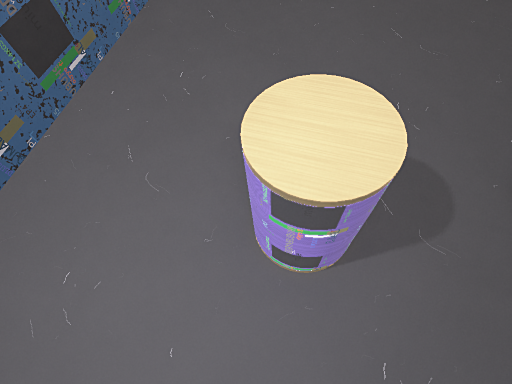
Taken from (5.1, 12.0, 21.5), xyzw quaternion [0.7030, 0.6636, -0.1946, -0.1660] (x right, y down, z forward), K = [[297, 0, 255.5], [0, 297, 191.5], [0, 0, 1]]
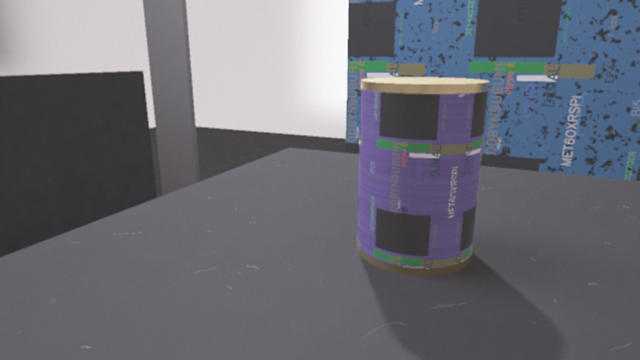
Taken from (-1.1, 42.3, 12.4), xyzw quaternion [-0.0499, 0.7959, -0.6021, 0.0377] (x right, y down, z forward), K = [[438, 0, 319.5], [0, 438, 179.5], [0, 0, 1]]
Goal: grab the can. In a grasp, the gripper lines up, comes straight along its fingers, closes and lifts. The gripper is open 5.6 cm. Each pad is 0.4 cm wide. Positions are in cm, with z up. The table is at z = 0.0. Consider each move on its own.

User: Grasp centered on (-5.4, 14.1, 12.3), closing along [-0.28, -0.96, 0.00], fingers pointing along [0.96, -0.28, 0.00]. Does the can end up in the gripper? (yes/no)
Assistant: no

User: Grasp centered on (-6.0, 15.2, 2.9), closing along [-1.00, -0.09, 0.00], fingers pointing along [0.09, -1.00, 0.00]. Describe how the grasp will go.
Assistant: A finger hits the can on the way in.
